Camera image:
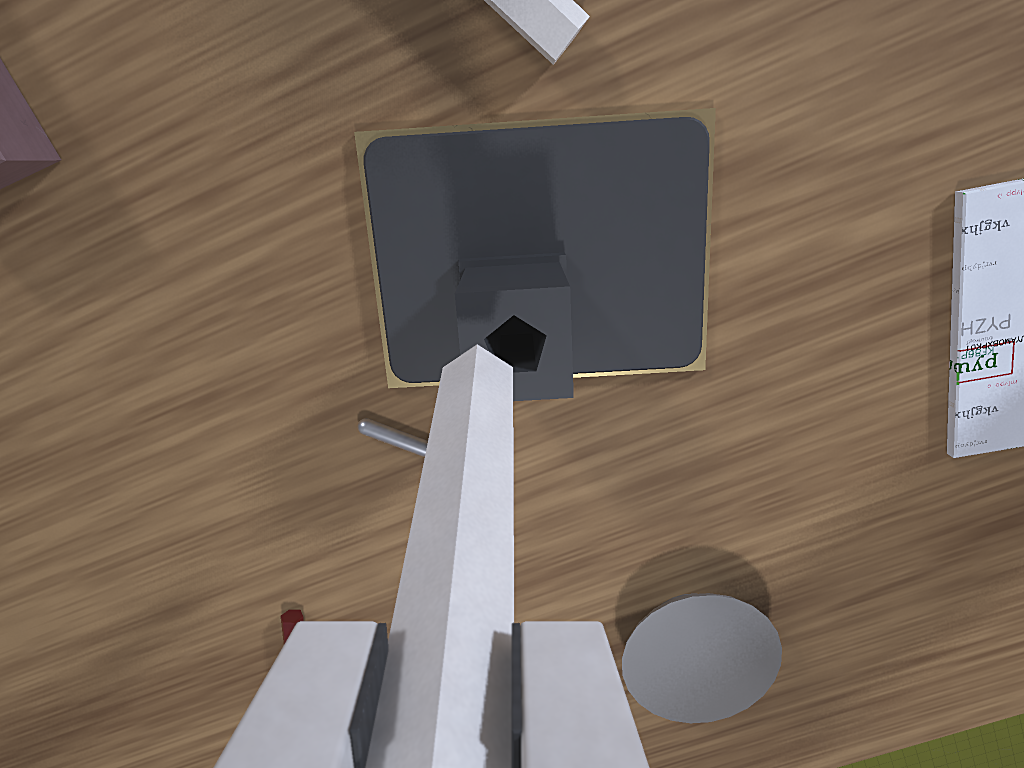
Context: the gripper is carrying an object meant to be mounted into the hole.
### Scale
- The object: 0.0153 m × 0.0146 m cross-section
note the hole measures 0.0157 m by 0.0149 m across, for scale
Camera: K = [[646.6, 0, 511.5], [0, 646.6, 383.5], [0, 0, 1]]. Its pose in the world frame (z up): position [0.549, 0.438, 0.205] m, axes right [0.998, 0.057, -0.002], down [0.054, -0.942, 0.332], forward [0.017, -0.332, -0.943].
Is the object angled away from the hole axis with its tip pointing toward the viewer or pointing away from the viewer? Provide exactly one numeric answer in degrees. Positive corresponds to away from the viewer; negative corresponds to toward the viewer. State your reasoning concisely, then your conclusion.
If it were straight, the object would be seen about 19° from end-on
It's seen about 29° from end-on
Its rear end leans 29 - 19 = 10° away from the viewer, so its tip points toward the viewer
Answer: -10
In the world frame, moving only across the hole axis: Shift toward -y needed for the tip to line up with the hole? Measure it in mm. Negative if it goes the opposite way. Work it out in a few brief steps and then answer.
Move to the right ≈ 8.3 mm, along [1.00, -0.02, 0.00]
Move away from the viewer ≈ -1.6 mm, along [-0.02, -1.00, 0.00]
y: 8.3 × -0.02 + -1.6 × -1.0 = 1.4 mm
Answer: -1.4
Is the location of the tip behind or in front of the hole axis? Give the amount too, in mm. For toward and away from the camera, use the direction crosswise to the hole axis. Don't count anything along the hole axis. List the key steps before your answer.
Tip at (478, 377), hole at (515, 347)
Gap along the axis ≈ 20.6 mm
Pushed straight in, it lands at (482, 350)
Its miss has a component of 6.3 px away from the viewer
Scale that way ≈ 3.83 px/mm
Offset = 6.3 / 3.83 = 1.6 mm
Answer: Behind, 1.6 mm
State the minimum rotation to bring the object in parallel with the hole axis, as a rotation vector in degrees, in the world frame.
[-10, -1, 0]
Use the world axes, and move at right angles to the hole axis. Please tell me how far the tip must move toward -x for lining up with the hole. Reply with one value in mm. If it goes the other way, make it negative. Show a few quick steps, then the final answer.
Move to the right ≈ 8.3 mm, along [1.00, -0.02, 0.00]
Move away from the viewer ≈ -1.6 mm, along [-0.02, -1.00, 0.00]
x: 8.3 × 1.0 + -1.6 × -0.02 = 8.3 mm
Answer: -8.3
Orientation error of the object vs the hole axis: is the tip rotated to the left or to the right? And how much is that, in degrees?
Left, 1°
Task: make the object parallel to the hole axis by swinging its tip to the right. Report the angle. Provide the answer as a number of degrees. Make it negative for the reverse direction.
1
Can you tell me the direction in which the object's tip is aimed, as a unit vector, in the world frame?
[-0.01, 0.17, -0.99]
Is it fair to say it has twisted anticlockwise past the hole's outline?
No
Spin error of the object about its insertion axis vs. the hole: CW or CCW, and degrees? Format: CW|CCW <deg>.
CW 4
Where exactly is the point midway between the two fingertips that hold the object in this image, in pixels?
(451, 675)
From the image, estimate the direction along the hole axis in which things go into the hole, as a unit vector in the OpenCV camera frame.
[0.00, -0.33, 0.94]
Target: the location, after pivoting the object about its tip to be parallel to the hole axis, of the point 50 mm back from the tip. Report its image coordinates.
(460, 486)
